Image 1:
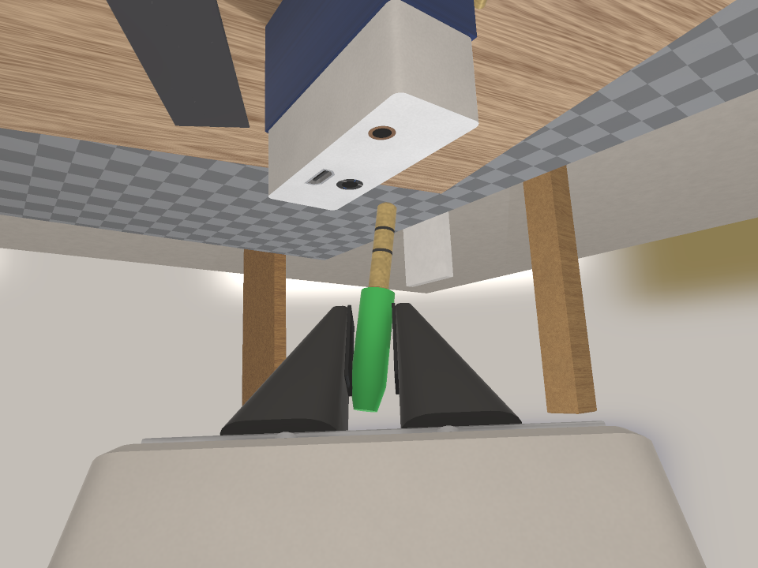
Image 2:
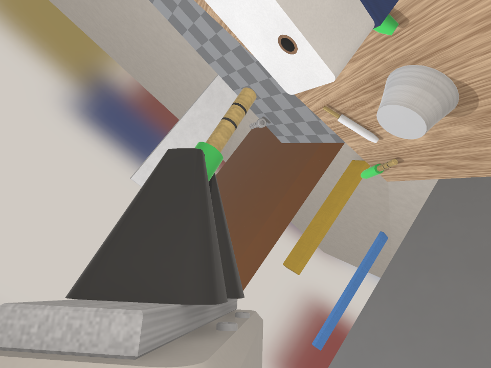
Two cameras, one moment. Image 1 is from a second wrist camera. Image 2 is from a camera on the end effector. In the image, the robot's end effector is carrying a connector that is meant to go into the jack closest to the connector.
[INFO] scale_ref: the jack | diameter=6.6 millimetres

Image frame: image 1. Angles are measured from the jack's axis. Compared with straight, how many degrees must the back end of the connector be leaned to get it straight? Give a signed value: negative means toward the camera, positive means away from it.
+8°

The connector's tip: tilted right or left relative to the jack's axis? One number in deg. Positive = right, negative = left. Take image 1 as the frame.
8

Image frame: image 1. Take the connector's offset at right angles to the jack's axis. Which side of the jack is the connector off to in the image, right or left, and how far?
Right, 1 mm

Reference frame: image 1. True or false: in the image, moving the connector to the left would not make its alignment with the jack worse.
True

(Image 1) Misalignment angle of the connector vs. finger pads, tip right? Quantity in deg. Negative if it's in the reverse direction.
8
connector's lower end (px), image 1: [387, 205]
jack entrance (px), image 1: [382, 133]
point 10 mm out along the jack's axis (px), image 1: [383, 160]
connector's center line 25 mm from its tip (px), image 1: [379, 277]
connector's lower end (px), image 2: [250, 92]
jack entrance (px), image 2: [287, 44]
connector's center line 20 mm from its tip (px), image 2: [224, 130]
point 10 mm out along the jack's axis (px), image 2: [273, 62]
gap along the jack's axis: 26 mm
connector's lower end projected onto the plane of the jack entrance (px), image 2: [287, 45]
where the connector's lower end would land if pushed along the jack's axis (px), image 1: [383, 133]

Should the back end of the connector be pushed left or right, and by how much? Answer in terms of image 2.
Left, 4°

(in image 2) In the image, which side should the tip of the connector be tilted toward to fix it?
Right
